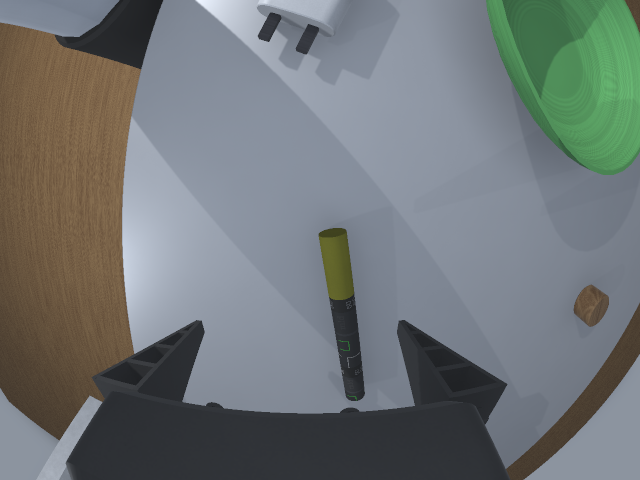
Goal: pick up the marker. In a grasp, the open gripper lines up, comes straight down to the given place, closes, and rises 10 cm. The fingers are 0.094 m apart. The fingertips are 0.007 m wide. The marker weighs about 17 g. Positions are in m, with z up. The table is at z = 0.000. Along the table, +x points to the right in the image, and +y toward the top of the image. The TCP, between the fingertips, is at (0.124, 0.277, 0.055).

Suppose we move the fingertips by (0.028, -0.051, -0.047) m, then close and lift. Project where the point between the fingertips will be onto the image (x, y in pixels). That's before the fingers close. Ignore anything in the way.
(344, 345)

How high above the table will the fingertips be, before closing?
0.008 m

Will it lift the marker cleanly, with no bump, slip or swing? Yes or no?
Yes

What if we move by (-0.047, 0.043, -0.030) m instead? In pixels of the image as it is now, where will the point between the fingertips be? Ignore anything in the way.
(210, 222)

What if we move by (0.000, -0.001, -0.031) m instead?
(300, 296)

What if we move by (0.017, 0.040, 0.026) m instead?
(343, 279)

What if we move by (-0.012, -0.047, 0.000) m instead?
(281, 392)

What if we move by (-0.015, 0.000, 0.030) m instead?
(255, 375)

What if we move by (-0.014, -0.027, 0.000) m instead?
(273, 369)

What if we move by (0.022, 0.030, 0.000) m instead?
(347, 271)
